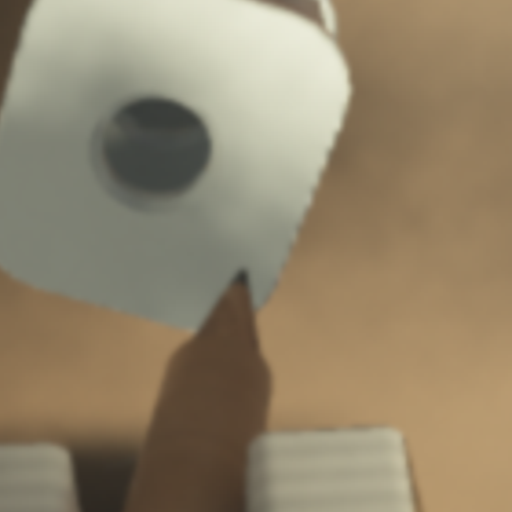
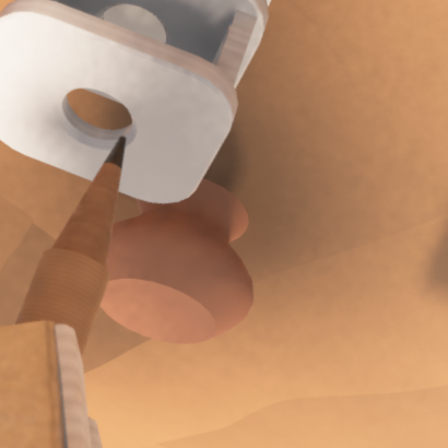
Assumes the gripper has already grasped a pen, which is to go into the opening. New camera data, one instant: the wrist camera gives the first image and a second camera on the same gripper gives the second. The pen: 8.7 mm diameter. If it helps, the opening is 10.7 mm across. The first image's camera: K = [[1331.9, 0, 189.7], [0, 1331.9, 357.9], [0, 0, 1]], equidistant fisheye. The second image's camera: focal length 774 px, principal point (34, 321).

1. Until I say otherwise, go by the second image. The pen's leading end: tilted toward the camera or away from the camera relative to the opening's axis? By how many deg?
toward, 5°
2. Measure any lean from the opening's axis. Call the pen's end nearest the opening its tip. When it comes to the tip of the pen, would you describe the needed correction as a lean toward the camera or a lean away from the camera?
Away
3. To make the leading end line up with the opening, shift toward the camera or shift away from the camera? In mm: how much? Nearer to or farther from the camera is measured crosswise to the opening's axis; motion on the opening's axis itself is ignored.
away, 10.6 mm
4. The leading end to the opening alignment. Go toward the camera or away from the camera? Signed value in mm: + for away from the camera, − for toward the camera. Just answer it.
10.6
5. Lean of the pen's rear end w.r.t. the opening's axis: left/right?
right
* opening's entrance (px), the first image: (156, 153)
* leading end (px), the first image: (242, 272)
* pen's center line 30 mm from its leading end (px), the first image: (200, 463)
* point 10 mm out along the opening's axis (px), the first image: (149, 197)
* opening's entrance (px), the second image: (94, 120)
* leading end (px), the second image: (123, 137)
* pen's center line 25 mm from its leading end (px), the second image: (58, 313)
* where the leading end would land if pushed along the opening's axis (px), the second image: (144, 86)
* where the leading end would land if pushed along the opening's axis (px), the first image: (242, 229)
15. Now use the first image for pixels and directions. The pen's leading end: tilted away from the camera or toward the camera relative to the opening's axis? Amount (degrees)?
0°
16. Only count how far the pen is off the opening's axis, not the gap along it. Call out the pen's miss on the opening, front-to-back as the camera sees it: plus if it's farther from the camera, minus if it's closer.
+7.4 mm
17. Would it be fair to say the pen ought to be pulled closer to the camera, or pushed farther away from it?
pulled
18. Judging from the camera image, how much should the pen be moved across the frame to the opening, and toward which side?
8.8 mm toward the left
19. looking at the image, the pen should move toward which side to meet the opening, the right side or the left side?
the left side
